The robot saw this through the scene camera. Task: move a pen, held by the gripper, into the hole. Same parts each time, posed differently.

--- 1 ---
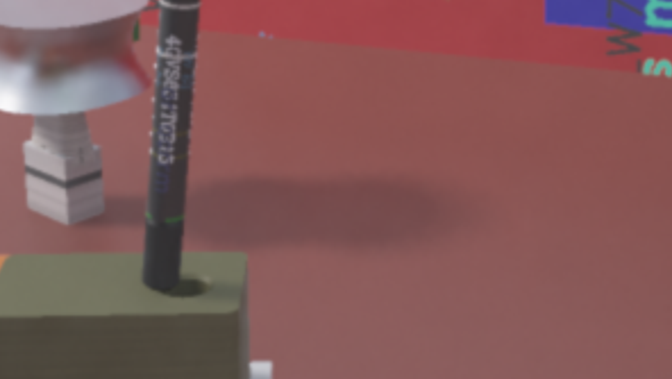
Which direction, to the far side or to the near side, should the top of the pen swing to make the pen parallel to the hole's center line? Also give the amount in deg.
far side, 2 deg

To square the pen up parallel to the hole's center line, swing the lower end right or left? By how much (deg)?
right, 6 deg

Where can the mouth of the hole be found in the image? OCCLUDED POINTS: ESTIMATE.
(186, 285)

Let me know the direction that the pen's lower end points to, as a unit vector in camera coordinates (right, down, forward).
[-0.13, 0.95, 0.30]

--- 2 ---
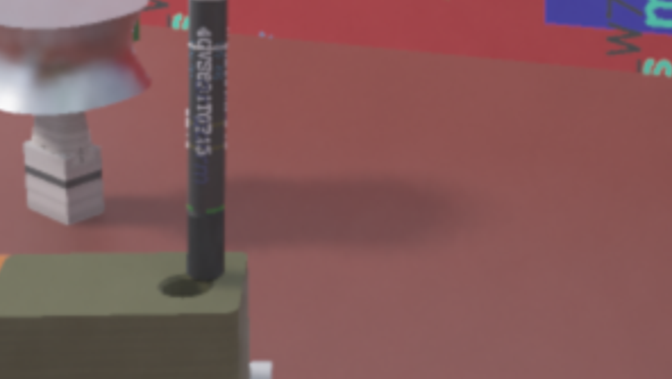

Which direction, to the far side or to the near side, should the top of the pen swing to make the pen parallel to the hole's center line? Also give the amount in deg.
far side, 1 deg

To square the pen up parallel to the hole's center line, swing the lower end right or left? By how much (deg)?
right, 2 deg

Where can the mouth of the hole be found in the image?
(186, 285)

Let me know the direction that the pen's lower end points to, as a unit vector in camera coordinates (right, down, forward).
[-0.07, 0.96, 0.29]

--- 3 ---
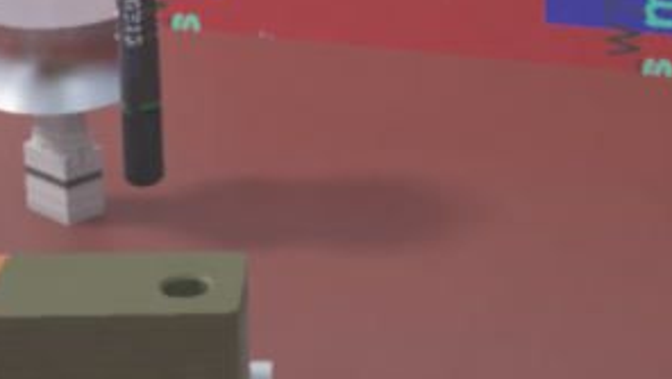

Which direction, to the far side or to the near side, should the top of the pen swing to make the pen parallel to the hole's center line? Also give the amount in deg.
near side, 2 deg

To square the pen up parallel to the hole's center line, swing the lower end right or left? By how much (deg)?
0 deg

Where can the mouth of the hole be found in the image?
(186, 285)

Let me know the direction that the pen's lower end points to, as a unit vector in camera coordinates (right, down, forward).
[-0.02, 0.97, 0.25]

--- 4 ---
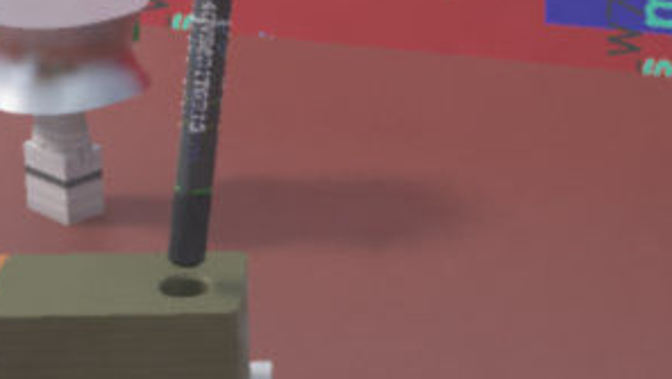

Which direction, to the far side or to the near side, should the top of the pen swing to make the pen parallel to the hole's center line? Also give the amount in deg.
near side, 7 deg

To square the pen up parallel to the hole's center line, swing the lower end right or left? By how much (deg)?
right, 8 deg

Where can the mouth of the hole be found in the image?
(186, 285)

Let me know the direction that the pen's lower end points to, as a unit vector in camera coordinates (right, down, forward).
[-0.13, 0.98, 0.15]

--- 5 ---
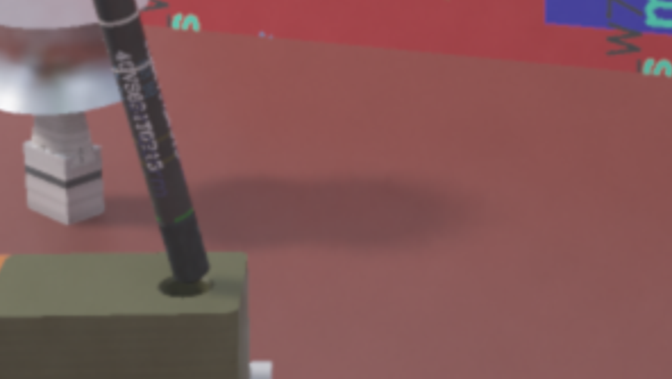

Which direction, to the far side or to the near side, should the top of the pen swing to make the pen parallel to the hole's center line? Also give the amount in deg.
far side, 9 deg

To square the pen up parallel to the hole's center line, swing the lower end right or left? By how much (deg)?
left, 11 deg

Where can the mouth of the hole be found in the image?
(186, 285)

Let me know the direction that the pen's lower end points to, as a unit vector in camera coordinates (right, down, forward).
[0.13, 0.87, 0.47]
